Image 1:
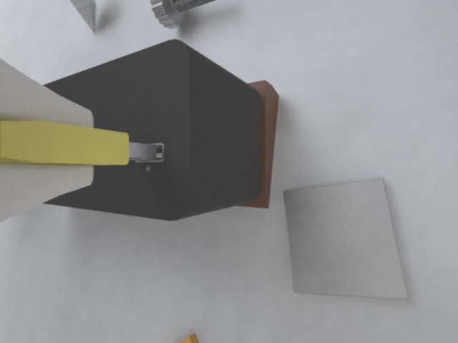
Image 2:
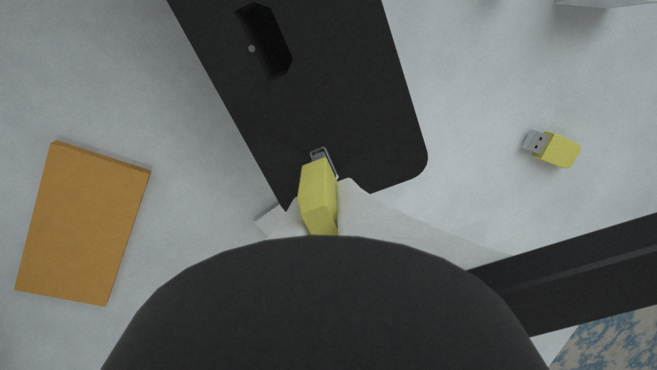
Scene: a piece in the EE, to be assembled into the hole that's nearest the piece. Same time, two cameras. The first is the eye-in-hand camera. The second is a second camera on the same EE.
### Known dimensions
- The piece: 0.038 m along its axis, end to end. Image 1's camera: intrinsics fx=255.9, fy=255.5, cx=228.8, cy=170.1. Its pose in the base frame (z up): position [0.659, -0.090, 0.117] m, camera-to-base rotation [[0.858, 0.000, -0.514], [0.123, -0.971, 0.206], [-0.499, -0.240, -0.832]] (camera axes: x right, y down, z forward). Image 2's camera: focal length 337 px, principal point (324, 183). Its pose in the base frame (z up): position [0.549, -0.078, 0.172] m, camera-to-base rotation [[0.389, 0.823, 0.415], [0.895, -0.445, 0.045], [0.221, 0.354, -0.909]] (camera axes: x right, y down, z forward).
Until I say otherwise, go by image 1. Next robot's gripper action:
It's lined up and straight, so slide it straight in.
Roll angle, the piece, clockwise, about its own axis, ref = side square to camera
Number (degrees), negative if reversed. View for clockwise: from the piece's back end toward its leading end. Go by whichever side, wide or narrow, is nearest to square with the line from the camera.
-5.0
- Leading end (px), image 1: (144, 152)
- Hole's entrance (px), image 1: (149, 153)
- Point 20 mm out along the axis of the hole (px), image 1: (89, 148)
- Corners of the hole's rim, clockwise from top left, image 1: (136, 146), (162, 144), (162, 159), (136, 160)
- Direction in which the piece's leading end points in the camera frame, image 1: [0.51, 0.00, 0.86]
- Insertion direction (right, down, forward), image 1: [0.51, 0.00, 0.86]
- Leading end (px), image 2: (324, 168)
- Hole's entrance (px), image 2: (324, 165)
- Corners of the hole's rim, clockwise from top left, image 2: (311, 153), (323, 148), (336, 177), (324, 182)
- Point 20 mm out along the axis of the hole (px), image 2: (324, 192)
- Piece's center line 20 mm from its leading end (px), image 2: (324, 195)
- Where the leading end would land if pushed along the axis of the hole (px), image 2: (324, 165)
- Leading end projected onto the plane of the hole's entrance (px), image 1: (149, 153)
